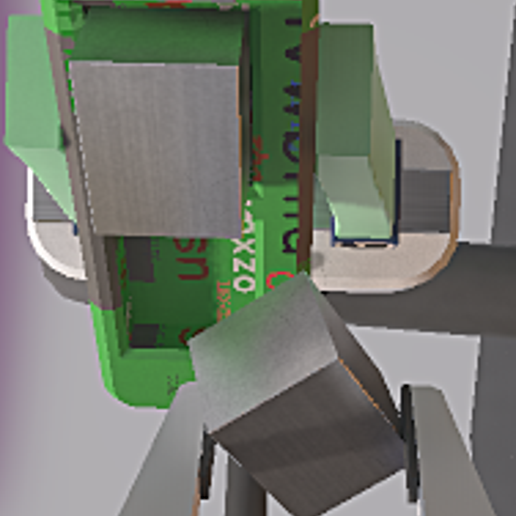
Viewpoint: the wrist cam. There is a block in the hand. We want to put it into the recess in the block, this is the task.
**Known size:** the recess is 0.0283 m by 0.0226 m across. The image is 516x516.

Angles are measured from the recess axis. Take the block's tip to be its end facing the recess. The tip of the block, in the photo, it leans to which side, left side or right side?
left

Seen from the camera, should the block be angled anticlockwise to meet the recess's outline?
No

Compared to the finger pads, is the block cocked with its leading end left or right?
Left

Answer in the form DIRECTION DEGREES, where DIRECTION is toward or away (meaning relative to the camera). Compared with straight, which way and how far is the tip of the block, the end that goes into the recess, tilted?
away 5

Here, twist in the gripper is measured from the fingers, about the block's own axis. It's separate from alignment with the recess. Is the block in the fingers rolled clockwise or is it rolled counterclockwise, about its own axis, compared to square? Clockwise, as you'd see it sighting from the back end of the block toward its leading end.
Counterclockwise

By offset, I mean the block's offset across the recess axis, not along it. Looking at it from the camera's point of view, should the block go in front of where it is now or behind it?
front

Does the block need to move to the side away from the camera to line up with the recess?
No

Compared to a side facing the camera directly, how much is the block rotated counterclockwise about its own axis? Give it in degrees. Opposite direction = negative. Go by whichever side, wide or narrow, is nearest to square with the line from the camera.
+16

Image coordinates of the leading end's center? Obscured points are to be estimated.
x=288, y=356

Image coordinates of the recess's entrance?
x=186, y=293

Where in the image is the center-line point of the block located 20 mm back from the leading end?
x=317, y=444

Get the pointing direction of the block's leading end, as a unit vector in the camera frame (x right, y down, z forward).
[-0.22, -0.62, 0.75]

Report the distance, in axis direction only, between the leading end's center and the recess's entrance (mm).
10.9 mm

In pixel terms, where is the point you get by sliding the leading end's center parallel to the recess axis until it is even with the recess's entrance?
x=290, y=312

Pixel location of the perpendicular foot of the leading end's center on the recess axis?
x=179, y=338
